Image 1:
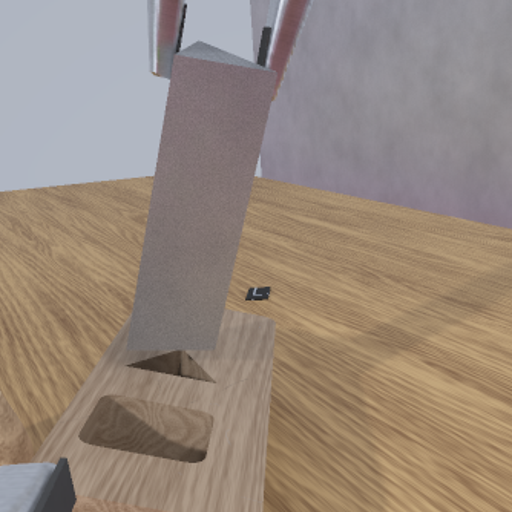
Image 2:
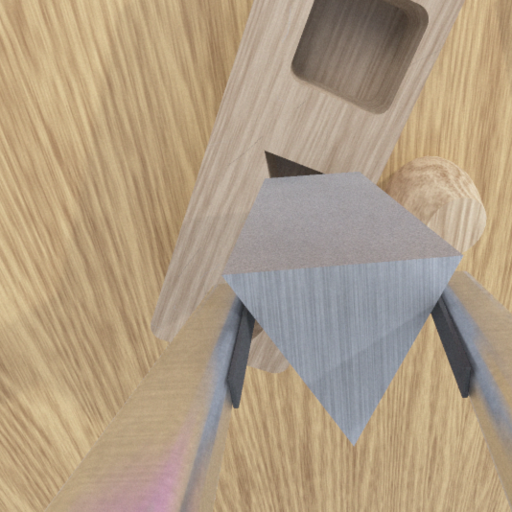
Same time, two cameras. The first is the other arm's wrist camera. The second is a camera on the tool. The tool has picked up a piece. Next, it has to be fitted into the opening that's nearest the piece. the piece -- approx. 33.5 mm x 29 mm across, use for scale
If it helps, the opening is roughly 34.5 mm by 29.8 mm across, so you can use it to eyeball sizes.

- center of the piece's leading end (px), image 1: (164, 336)
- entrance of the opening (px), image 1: (175, 365)
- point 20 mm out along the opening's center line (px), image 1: (183, 315)
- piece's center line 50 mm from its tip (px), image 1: (188, 210)
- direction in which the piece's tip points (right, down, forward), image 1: [-0.24, 0.84, 0.48]
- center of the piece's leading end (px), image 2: (314, 201)
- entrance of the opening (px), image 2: (298, 190)
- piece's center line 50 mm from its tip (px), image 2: (323, 237)
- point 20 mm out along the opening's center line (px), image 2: (297, 209)
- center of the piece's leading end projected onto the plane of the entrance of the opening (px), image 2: (313, 191)
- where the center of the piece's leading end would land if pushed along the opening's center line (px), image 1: (160, 364)
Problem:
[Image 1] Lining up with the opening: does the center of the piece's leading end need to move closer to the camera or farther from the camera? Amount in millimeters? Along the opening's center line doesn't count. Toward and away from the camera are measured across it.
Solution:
farther, 1.4 mm
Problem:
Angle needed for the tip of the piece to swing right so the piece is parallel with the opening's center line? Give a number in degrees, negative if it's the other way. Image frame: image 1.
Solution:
1
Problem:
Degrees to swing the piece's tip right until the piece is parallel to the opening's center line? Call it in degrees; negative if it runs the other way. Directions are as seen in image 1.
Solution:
1
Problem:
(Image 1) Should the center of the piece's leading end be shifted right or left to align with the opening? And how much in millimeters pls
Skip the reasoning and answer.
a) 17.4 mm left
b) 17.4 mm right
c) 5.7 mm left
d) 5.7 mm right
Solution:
d
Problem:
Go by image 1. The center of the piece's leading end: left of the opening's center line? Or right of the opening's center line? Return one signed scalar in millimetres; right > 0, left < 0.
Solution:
-5.7
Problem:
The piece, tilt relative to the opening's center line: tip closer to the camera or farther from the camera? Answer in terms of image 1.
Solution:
farther
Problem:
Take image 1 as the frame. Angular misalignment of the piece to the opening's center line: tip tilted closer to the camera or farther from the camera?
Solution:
farther
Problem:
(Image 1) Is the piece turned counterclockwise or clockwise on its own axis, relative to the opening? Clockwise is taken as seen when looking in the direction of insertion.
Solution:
counterclockwise
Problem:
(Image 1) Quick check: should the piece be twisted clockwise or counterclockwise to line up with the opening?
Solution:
clockwise
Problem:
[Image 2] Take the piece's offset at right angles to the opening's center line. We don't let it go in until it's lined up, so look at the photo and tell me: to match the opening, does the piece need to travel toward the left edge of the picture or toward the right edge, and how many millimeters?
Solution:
Toward the left edge, 5.8 mm
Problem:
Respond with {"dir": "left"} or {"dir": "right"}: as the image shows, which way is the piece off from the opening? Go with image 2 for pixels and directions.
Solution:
{"dir": "right"}
